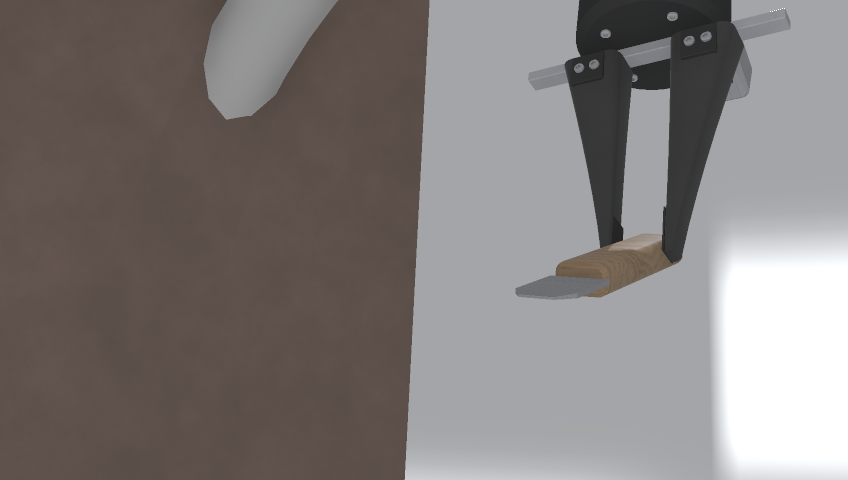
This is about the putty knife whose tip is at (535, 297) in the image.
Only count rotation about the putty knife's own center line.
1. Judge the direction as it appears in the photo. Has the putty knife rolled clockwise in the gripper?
yes
